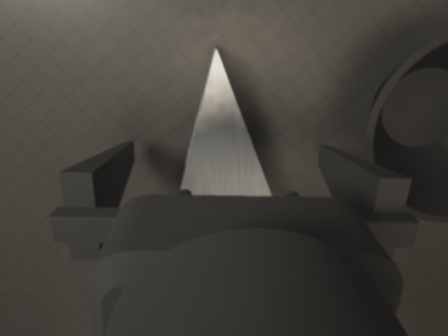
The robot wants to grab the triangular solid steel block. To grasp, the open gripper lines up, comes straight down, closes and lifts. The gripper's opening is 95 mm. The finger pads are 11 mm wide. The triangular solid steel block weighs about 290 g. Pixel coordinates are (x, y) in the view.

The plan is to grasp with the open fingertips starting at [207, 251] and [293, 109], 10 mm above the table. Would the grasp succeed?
No.
